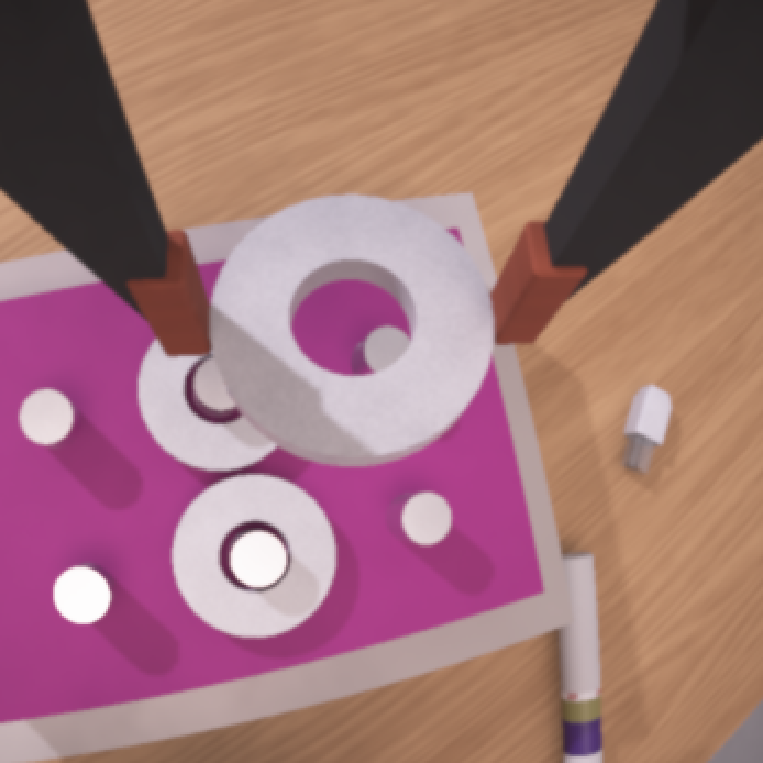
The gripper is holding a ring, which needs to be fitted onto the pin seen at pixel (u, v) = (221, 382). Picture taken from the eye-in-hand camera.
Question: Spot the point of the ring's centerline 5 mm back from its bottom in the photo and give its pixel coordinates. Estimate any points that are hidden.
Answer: [352, 320]
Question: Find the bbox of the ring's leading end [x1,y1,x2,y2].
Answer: [216, 217, 483, 466]
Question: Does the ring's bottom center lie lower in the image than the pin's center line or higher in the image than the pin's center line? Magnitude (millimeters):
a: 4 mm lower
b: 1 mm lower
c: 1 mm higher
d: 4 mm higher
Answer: a
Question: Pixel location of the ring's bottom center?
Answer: [350, 333]
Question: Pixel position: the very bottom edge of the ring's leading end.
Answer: [352, 466]
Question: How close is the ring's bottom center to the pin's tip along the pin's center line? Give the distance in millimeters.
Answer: Hard to tell when looking along the axis: probably 65 to 85 mm. A side view would help.
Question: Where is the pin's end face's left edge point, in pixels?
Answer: [194, 382]
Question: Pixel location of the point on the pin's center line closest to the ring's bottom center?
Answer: [247, 306]
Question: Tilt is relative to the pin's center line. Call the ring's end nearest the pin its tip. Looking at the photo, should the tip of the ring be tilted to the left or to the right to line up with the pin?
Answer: To the left.
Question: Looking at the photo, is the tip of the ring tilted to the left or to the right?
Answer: To the right.
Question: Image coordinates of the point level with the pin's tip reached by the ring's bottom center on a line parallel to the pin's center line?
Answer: [285, 398]
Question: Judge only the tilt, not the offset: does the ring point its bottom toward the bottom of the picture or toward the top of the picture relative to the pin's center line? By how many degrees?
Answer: Down, 8.4 deg
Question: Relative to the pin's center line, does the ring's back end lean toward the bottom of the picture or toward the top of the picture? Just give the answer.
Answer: Up
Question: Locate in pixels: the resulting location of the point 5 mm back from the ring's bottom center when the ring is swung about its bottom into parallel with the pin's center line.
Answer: [358, 325]
